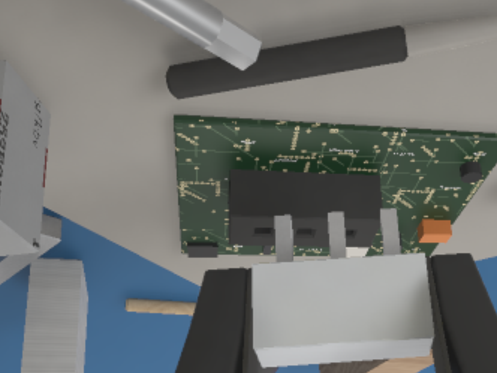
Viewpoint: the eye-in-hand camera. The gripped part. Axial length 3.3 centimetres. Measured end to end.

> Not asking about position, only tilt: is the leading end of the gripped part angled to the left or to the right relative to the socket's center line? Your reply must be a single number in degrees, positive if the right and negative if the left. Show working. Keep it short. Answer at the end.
Leading end at (335, 215)
30 mm back along its center line: (344, 340)
If it were straight, that would be at (344, 341)
The difference has a component of 0.6 px to the left
At about 4.67 px/mm, that's 0.6 / 4.67 = 0.1 mm
Its back end leans asin(0.1 / 30) = 0° that way
Final answer: 0

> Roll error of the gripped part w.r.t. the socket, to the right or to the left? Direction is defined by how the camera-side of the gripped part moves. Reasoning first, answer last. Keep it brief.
Across its leading end, its midline runs from (275, 219) to (395, 212)
Matched to the socket, that would run from (275, 213) to (394, 218)
So it's rolled about 12° to the left
Final answer: Left

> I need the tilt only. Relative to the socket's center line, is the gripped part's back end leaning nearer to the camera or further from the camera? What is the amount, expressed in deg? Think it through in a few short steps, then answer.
Leading end at (335, 215)
30 mm back along its center line: (344, 340)
If it were straight, that would be at (344, 341)
The difference has a component of 1.2 px nearer to the camera
At about 1.37 px/mm, that's 1.2 / 1.37 = 0.9 mm
Its back end leans asin(0.9 / 30) = 2° that way, so its leading end points further from the camera
Final answer: Nearer, 2 deg

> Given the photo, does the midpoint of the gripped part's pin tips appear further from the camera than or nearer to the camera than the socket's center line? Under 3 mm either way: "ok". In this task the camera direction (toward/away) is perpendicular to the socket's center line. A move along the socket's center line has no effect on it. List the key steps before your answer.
Leading end at (335, 215), socket at (304, 233)
Gap along the axis ≈ 15.4 mm
Pushed straight in, it lands at (331, 157)
Its miss has a component of 73.5 px nearer to the camera
Scale that way ≈ 1.83 px/mm
Offset = 73.5 / 1.83 = 40.2 mm
Final answer: Nearer

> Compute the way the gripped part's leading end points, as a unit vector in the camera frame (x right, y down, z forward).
[-0.07, -0.93, 0.37]

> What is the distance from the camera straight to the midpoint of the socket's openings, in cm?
20.6 cm
